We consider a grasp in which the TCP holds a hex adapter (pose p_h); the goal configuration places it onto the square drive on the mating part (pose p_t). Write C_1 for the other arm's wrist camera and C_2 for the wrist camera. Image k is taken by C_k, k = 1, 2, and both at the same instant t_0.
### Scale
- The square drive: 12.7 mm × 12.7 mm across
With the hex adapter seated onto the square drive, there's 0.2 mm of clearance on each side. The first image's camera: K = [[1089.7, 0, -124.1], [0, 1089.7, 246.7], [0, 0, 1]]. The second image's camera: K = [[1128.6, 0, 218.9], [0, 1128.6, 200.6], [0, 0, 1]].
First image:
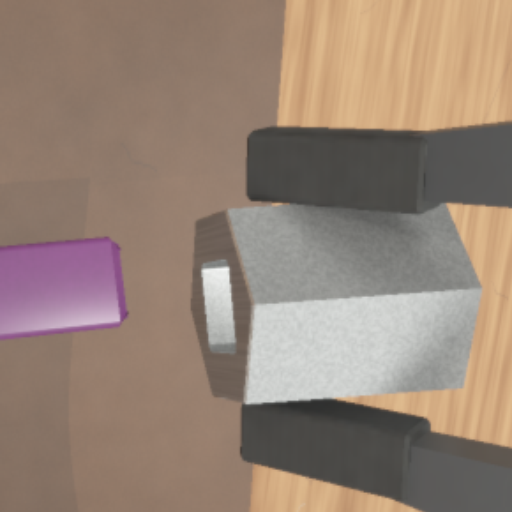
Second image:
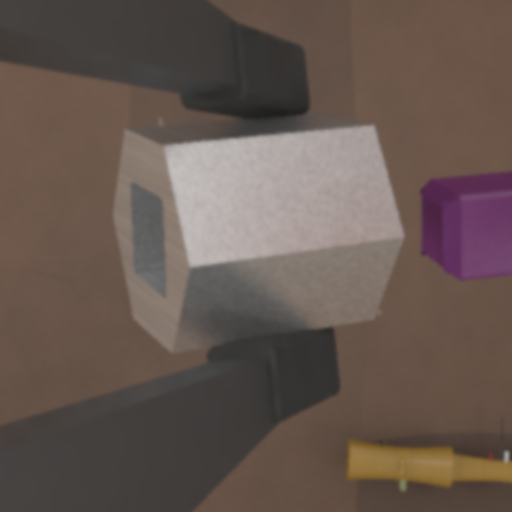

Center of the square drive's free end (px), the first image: (110, 282)
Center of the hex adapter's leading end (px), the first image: (218, 307)
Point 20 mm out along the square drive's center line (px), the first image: (236, 270)
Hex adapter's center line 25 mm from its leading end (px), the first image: (394, 293)
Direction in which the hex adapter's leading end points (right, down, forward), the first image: [-1.00, 0.08, 0.02]
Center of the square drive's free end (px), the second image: (431, 229)
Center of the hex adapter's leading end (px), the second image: (347, 212)
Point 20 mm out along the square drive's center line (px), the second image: (298, 243)
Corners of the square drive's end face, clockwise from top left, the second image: (418, 187), (444, 203), (445, 274), (419, 254)
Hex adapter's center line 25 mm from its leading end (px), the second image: (179, 234)
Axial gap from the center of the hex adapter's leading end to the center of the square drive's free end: 13.9 mm
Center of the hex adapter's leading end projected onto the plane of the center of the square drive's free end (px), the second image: (442, 203)
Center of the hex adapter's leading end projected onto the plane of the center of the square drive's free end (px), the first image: (127, 316)

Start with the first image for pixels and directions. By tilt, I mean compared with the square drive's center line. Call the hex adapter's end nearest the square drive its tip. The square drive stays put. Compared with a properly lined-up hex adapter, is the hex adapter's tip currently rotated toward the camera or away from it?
The tip is rotated 12° away from the camera.

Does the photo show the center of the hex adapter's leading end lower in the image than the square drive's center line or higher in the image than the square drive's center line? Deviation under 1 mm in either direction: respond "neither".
Lower

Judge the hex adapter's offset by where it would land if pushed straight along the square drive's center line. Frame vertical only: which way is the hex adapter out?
Toward the bottom

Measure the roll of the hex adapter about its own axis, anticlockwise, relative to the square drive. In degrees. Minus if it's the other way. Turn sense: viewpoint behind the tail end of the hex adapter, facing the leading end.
0

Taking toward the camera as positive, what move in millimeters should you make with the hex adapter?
-4.5 mm

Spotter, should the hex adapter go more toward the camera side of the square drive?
No

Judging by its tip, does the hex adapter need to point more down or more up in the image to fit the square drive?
down

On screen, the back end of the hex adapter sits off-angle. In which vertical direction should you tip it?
Up

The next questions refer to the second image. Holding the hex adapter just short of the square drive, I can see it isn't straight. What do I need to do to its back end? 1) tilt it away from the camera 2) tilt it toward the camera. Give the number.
1

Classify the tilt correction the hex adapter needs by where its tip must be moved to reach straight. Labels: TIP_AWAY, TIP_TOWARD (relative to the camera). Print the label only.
TIP_TOWARD
